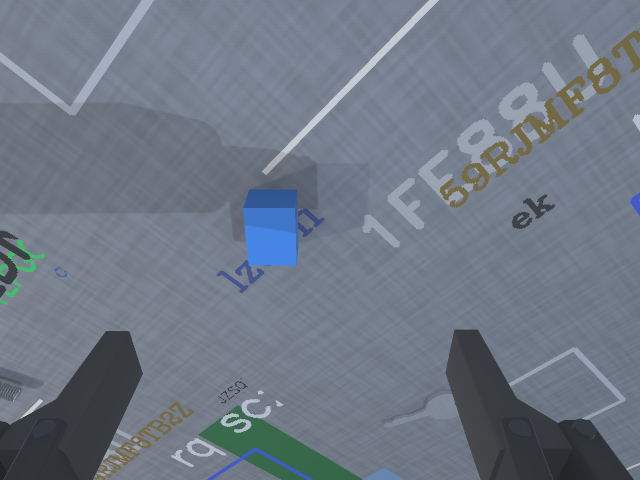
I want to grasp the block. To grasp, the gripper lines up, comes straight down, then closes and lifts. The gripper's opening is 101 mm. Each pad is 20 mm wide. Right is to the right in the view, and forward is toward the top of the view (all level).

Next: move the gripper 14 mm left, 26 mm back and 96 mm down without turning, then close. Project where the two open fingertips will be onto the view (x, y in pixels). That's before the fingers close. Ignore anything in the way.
[187, 257] and [371, 256]

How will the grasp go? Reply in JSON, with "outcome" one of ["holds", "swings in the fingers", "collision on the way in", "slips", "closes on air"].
{"outcome": "holds"}

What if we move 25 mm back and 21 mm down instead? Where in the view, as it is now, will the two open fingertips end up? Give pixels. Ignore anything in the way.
[170, 360] and [425, 359]

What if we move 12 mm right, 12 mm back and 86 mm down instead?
[227, 244] and [425, 243]

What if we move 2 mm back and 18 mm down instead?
[156, 322] and [435, 321]
